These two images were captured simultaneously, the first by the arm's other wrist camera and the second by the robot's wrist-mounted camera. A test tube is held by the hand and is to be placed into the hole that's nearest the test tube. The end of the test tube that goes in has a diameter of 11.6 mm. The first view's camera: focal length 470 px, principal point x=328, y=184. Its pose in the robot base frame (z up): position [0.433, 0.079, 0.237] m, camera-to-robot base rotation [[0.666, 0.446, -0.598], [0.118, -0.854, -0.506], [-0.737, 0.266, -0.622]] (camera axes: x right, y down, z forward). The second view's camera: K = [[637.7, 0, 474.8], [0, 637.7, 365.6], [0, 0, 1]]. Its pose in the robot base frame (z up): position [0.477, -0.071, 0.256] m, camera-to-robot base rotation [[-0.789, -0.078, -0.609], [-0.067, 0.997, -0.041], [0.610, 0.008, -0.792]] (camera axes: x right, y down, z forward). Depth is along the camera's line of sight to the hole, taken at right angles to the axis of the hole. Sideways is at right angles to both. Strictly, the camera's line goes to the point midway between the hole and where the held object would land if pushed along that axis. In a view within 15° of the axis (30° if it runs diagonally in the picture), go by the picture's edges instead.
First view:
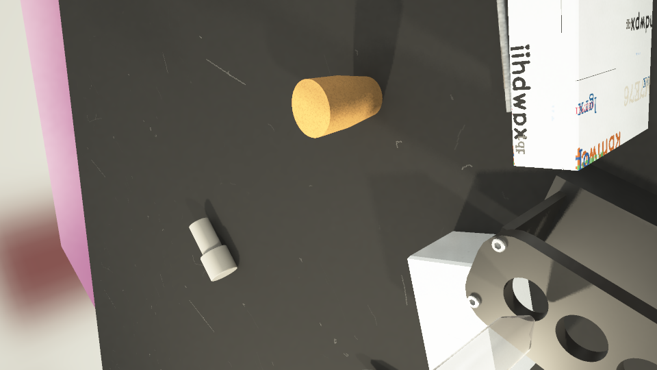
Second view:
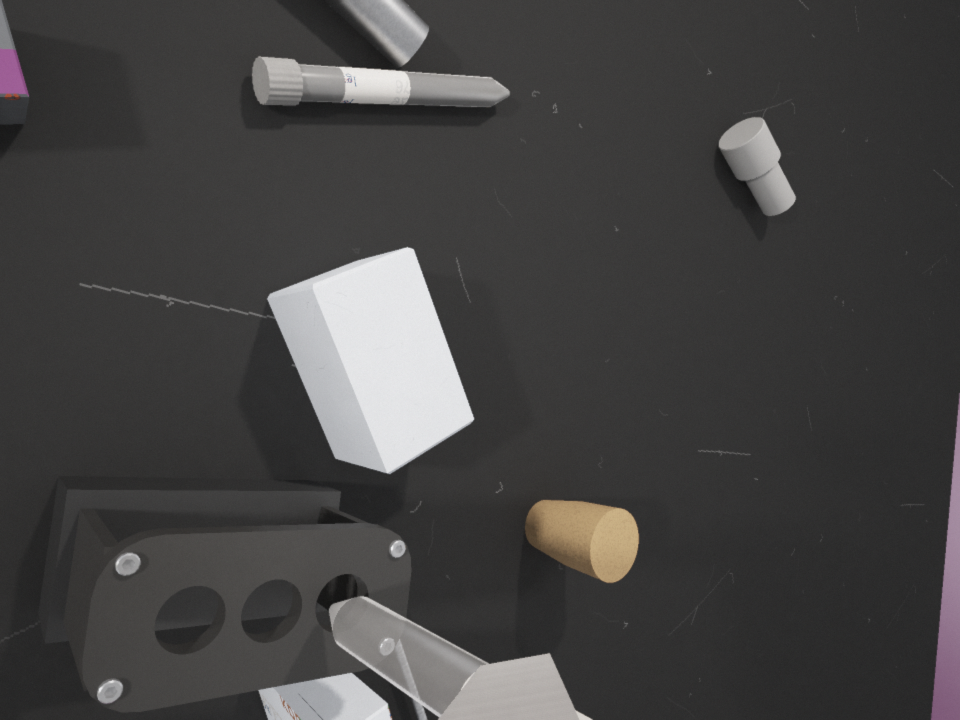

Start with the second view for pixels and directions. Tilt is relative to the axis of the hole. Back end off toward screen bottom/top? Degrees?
Toward screen top, 2°
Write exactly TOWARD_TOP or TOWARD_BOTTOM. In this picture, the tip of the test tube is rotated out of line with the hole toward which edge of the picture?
TOWARD_BOTTOM
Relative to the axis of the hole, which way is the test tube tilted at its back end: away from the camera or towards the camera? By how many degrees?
1 degree away
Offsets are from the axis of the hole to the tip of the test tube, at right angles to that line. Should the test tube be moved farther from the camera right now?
Yes
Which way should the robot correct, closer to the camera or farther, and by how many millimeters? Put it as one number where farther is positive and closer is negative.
+4.5 mm
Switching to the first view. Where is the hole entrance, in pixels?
x=525, y=299
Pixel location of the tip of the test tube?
x=530, y=319
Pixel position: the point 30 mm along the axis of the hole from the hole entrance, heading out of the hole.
x=471, y=346
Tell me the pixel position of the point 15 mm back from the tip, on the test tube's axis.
x=502, y=343
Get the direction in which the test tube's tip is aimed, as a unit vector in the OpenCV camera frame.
[0.76, -0.26, 0.59]
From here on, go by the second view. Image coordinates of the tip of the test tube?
x=334, y=609
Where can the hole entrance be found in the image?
x=342, y=603
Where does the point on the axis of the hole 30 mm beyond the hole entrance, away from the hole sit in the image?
x=406, y=646
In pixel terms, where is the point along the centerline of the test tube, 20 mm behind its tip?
x=378, y=637
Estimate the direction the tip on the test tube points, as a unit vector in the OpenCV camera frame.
[-0.64, 0.00, 0.77]
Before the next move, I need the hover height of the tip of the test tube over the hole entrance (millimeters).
5.7
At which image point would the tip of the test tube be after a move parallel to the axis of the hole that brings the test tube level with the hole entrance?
x=324, y=602
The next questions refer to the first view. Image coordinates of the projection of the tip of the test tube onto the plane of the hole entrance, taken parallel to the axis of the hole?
x=538, y=311
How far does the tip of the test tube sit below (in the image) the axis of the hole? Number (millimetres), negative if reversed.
5.0
